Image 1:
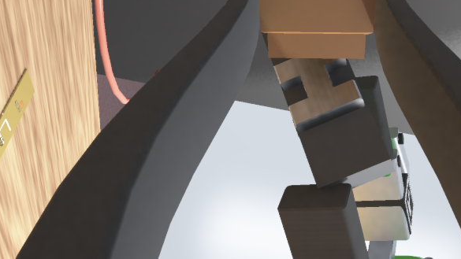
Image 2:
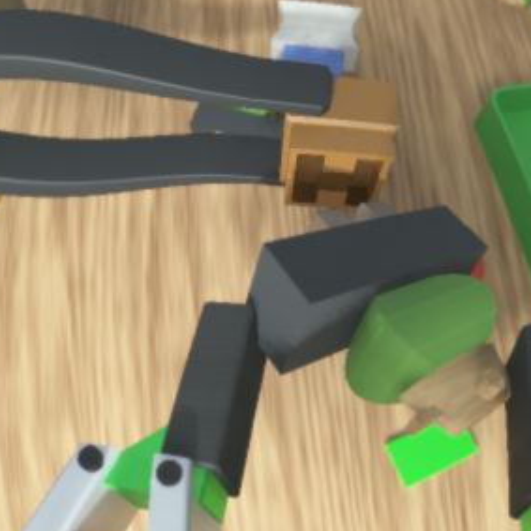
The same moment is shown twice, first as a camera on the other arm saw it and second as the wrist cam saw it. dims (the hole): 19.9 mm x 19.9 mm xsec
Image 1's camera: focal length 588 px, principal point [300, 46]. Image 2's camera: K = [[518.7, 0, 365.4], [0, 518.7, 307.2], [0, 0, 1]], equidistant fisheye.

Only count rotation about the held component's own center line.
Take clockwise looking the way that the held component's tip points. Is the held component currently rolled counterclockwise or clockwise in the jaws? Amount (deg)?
Clockwise, 26°
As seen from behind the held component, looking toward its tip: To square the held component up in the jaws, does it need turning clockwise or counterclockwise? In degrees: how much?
Counterclockwise, 26°
